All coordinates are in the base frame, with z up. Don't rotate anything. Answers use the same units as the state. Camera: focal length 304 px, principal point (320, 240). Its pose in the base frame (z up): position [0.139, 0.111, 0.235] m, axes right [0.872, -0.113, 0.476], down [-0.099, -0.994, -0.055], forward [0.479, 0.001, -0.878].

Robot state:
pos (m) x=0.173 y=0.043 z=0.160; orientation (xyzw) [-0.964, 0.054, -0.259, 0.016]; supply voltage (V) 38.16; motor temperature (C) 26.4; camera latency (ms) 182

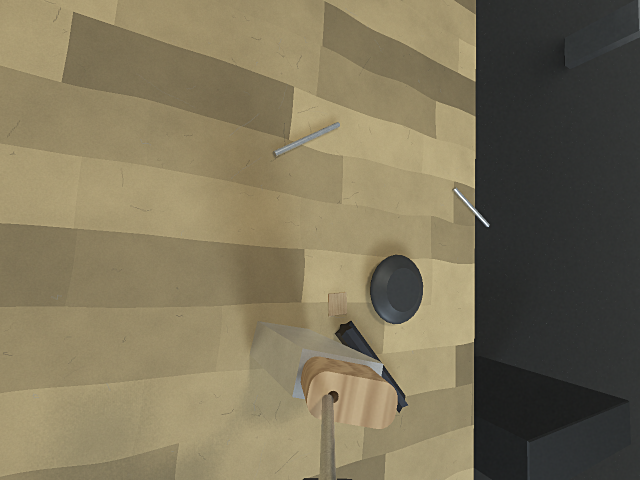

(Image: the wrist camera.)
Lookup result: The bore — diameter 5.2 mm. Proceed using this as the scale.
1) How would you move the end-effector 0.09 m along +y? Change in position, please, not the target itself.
x=0.000 y=0.090 z=0.000
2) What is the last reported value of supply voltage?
38.16 V
